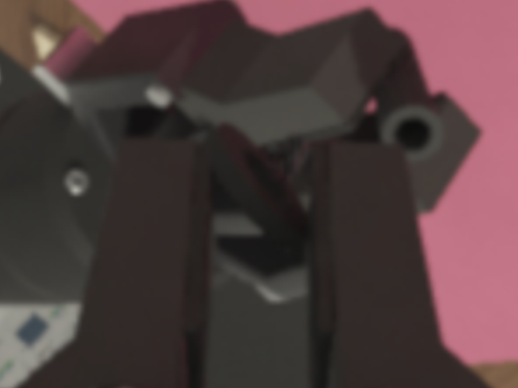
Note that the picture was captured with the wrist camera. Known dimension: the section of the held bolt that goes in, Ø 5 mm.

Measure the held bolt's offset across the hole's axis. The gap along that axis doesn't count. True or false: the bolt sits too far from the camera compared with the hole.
False

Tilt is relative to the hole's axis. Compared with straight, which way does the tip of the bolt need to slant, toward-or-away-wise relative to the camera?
Toward the camera

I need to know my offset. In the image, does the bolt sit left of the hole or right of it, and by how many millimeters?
Left of it, 19.8 mm

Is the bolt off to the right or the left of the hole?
It's off to the left.

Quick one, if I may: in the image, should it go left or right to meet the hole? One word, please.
right

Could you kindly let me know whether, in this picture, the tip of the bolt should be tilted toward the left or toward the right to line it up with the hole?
The tip should be tilted toward the left.
